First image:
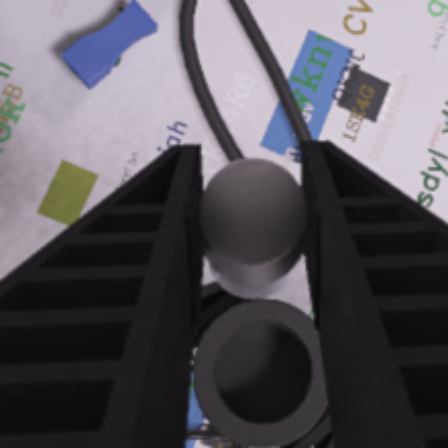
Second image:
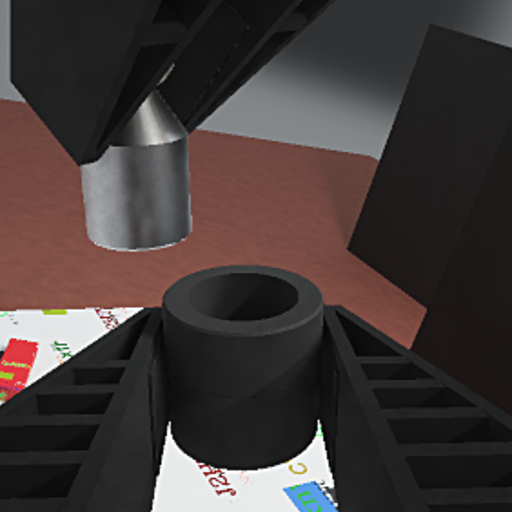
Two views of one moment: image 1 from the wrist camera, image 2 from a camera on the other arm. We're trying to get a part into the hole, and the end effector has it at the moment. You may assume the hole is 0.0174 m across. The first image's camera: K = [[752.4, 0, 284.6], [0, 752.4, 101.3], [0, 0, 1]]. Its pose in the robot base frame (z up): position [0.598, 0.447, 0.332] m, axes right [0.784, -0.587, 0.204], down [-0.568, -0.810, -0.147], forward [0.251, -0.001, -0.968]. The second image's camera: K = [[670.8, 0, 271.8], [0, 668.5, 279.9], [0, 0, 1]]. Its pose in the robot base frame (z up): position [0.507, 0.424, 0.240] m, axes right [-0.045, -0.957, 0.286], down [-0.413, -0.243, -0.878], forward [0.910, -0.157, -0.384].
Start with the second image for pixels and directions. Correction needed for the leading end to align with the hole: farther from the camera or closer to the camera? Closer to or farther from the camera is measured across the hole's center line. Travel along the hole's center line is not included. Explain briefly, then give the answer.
Leading end at (140, 233), hole at (243, 295)
Gap along the axis ≈ 6.4 mm
Pushed straight in, it lands at (143, 268)
Its miss has a component of 31.1 px farther from the camera
Scale that way ≈ 2.53 px/mm
Offset = 31.1 / 2.53 = 12.3 mm
Answer: closer
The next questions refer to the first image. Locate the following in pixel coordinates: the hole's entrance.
(263, 371)
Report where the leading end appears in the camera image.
(254, 250)
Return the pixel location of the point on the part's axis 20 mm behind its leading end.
(253, 226)
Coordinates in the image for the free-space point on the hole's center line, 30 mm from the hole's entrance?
(264, 363)
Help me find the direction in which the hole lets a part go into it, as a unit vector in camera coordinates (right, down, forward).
[-0.03, 0.37, 0.93]
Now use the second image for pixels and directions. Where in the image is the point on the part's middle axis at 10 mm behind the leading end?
(136, 174)
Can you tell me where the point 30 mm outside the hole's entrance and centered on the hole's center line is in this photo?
(241, 98)
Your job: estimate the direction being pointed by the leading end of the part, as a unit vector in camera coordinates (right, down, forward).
[-0.01, 0.91, 0.41]
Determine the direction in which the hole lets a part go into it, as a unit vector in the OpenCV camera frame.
[-0.01, 0.91, 0.41]
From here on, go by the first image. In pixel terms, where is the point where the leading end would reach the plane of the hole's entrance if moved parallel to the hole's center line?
(254, 256)
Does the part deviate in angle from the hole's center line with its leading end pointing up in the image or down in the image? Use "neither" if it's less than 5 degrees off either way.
neither
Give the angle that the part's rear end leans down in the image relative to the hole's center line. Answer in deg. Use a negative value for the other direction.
0
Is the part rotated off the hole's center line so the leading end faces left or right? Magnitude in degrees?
0 degrees
